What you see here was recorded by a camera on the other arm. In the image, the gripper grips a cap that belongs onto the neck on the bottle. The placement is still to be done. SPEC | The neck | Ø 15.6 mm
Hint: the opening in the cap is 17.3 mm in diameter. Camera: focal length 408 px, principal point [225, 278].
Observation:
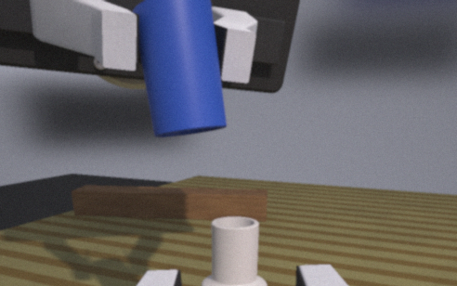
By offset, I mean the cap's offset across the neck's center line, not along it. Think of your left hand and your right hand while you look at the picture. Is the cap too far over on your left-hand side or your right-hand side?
It's too far over on the left-hand side.
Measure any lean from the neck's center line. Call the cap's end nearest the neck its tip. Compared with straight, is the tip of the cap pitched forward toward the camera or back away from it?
The tip is pitched forward toward the camera.
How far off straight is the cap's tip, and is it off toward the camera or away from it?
6°, toward the camera
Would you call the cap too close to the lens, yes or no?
Yes
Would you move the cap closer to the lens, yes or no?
No
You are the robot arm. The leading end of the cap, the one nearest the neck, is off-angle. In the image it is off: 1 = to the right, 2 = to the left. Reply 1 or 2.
1
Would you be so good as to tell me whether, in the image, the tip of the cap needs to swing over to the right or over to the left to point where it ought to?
It needs to swing 8° over to the left.
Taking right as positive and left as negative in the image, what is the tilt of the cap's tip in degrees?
8°
